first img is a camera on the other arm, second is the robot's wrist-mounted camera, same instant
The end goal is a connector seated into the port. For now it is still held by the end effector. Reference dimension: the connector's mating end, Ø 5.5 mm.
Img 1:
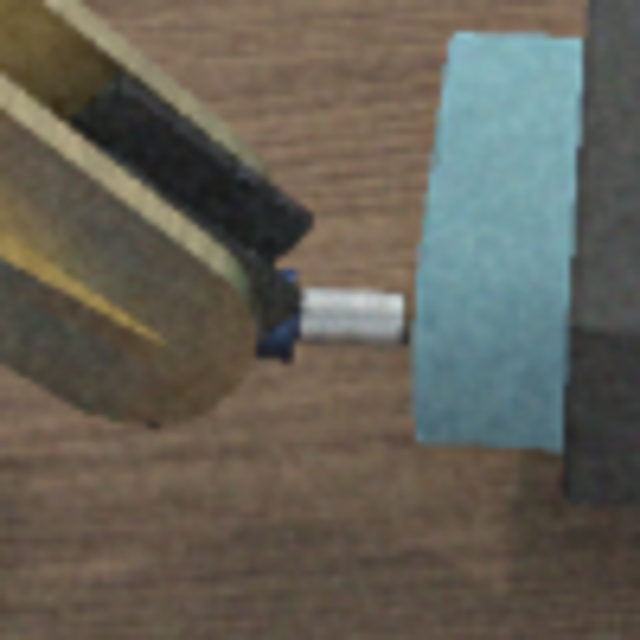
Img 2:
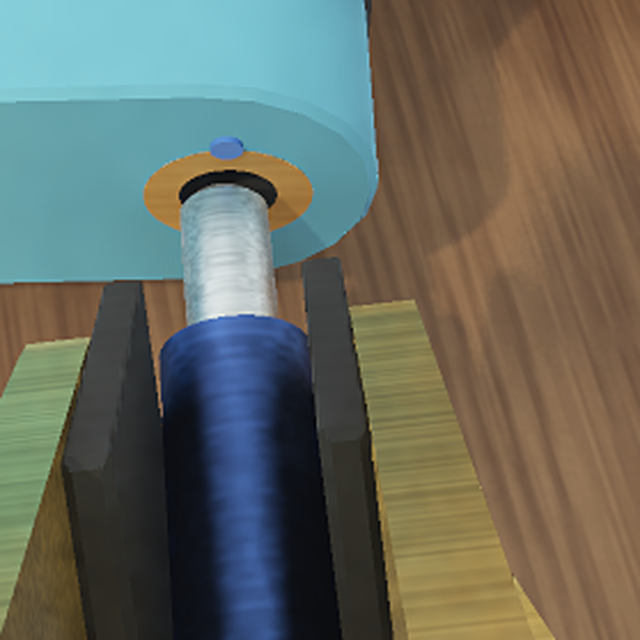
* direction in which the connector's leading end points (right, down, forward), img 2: [-0.08, -0.77, 0.63]
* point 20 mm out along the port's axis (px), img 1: (216, 325)

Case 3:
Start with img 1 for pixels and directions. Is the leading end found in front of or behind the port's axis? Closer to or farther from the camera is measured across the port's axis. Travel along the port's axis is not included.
in front

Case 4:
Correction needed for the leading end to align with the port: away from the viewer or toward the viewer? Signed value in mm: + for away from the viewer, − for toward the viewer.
+1
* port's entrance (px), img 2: (228, 195)
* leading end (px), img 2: (222, 200)
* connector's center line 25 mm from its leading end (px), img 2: (254, 583)

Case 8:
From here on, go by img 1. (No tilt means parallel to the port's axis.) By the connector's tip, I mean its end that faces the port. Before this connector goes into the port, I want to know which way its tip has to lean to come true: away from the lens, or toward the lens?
Toward the lens

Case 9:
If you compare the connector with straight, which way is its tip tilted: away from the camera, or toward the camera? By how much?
Away from the camera, 5 degrees
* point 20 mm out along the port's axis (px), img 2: (233, 496)
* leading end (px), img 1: (410, 323)
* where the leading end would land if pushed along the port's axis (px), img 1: (422, 324)
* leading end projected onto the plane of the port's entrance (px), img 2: (222, 185)
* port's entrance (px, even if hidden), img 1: (422, 335)
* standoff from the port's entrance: 1 mm
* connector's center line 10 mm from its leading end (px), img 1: (305, 317)
